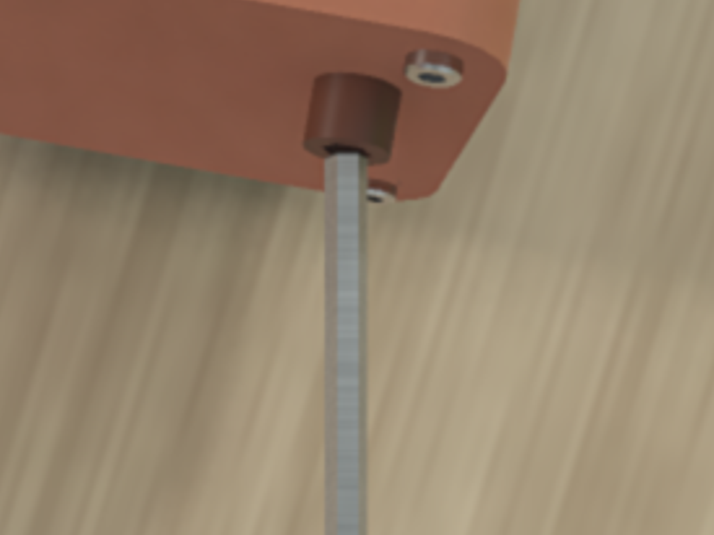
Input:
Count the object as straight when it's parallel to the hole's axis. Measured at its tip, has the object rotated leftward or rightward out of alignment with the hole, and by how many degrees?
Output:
Leftward, 10°
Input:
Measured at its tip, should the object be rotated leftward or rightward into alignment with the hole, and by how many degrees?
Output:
Rightward, 10°
